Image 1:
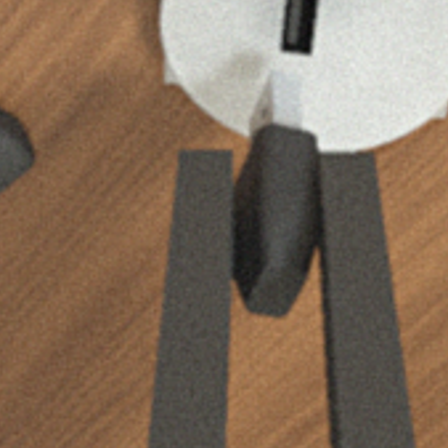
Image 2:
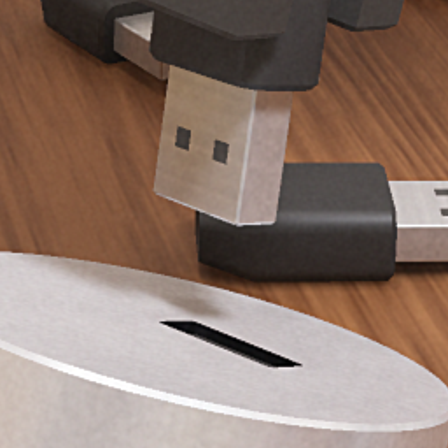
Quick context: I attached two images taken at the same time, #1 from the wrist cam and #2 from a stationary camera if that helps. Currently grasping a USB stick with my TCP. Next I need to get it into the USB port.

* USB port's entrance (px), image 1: (299, 22)
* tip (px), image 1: (274, 98)
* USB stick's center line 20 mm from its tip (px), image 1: (275, 207)
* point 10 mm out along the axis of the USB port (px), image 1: (294, 64)
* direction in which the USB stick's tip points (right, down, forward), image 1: [0.02, -0.64, 0.77]
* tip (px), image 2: (213, 208)
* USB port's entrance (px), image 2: (230, 343)
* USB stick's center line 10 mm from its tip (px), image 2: (228, 96)
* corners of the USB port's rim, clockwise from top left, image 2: (155, 321), (192, 320), (306, 366), (270, 368)
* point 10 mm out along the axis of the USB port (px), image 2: (259, 230)
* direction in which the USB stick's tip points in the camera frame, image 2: [-0.15, 0.98, 0.11]
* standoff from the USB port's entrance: 0.99 cm
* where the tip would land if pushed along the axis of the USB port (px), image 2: (185, 318)
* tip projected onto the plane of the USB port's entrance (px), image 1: (280, 56)

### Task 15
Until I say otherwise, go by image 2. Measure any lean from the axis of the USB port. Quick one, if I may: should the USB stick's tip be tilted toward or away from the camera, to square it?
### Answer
Toward

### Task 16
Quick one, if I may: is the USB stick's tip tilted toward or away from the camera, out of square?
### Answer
Away

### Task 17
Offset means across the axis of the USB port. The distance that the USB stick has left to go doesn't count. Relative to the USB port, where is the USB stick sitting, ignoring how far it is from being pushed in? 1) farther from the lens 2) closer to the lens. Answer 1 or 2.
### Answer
1

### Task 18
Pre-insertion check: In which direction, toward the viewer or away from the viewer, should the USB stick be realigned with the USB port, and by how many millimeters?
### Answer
Toward the viewer, 6.0 mm

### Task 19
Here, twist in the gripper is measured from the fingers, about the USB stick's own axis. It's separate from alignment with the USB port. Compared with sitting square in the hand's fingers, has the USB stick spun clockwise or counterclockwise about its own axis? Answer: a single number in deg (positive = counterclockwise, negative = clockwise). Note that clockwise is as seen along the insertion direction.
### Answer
-17

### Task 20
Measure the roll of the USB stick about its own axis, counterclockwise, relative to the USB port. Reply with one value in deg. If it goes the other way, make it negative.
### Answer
-13

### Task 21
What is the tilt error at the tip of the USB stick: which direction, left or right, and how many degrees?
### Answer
Right, 6°
